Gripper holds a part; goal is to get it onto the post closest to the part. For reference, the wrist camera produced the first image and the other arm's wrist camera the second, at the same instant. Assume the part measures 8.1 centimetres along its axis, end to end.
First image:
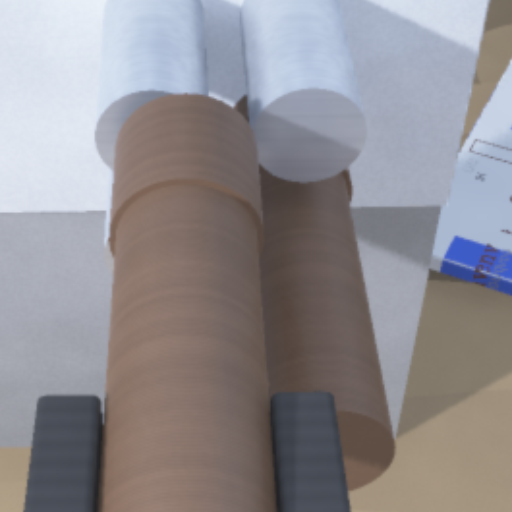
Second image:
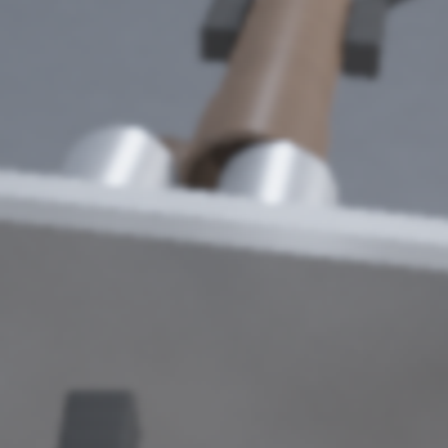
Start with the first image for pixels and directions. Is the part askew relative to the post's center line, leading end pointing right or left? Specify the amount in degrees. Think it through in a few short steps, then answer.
Leading end at (186, 152)
50 mm back along its center line: (186, 389)
If it were straight, that would be at (192, 393)
The difference has a component of 6.0 px left
At about 7.91 px/mm, that's 6.0 / 7.91 = 0.8 mm
Its tail end leans asin(0.8 / 50) = 1° that way, so its leading end points right
Answer: right, 1°

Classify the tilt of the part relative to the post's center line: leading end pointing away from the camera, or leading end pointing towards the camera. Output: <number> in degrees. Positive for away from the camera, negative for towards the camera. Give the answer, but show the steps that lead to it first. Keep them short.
If it were straight, the part would be seen about 37° from end-on
It's seen about 36° from end-on
Its tail end leans 37 - 36 = 1° towards the camera, so its leading end points away from the camera
Answer: 1

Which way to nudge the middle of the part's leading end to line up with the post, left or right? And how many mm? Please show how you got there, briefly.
Leading end at (186, 152), post at (152, 139)
Gap along the axis ≈ 2.1 mm
Pushed straight on, it lands at (186, 144)
Its miss has a component of 33.1 px right
Scale that way ≈ 6.27 px/mm
Offset = 33.1 / 6.27 = 5.3 mm
Answer: left, 5.3 mm

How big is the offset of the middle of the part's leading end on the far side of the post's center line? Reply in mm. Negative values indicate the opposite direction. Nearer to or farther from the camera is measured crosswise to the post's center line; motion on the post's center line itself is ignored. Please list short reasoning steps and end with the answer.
The first image: leading end at (186, 152), post at (152, 139)
The second image: leading end at (245, 193), post at (277, 197)
Let g be the gap along the axis, d the offset away from the first image's camera, and s the offset to the right in the first image
s ≈ 5.3 mm
In the first image it looks 2.0 mm out along the axis: 0.59 g + 0.8 d - 0.02 s = 2.0
In the second image it looks -0.6 mm out along the axis: 0.5 g - 0.86 d - 0.13 s = -0.6
Solving: g = 2.1 mm, d = 1.1 mm
Answer: 1.1

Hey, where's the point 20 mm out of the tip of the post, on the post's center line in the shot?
(152, 221)

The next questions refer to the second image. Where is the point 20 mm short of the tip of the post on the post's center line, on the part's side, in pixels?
(291, 139)

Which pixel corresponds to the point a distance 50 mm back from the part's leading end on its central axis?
(285, 65)

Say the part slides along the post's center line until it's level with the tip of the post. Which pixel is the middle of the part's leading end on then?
(243, 200)

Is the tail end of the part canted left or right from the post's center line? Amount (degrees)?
right, 1°
